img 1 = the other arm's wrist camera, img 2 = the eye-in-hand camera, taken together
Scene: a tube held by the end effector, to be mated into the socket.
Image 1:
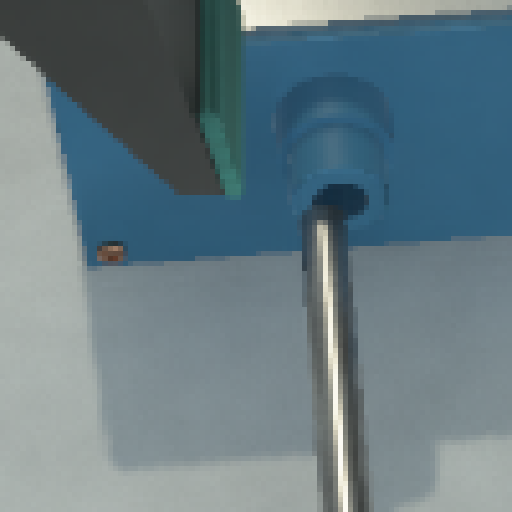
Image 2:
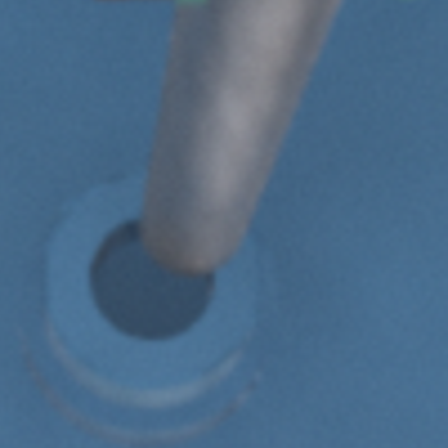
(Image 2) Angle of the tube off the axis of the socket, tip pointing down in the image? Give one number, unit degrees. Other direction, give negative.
-3.3
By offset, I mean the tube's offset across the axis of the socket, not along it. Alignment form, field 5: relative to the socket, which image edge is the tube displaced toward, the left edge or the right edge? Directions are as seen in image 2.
Right edge
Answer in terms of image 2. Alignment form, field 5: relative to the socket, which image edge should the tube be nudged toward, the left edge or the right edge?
Left edge
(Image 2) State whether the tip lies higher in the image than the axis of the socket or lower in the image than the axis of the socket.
higher
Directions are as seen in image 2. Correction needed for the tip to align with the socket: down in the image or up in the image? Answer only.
down
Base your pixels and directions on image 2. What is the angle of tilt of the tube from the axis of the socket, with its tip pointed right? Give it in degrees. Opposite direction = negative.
0.0
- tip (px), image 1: (323,220)
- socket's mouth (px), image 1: (340,201)
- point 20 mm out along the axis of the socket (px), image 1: (347,288)
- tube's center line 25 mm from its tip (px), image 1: (331,324)
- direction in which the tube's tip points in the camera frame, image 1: [-0.11, -0.69, 0.71]
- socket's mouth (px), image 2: (152,278)
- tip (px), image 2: (191,225)
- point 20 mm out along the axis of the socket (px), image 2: (159,231)
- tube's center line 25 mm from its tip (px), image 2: (204,180)
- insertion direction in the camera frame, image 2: [-0.03, 0.27, 0.96]
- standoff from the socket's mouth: 0.4 mm
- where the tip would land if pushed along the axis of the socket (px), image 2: (191,226)
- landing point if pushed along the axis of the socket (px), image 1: (322,218)
